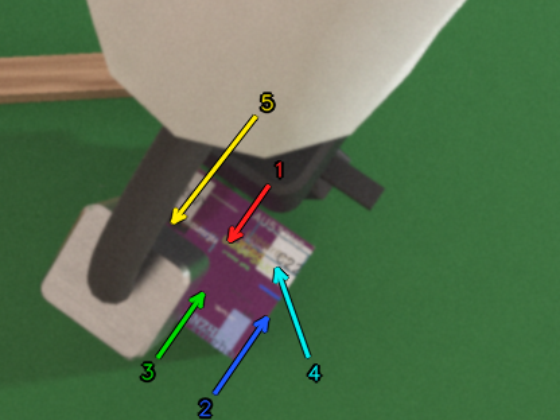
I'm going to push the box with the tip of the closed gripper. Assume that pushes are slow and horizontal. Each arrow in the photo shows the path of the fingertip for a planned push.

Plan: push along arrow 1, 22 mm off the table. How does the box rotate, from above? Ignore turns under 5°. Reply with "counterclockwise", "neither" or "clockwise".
neither
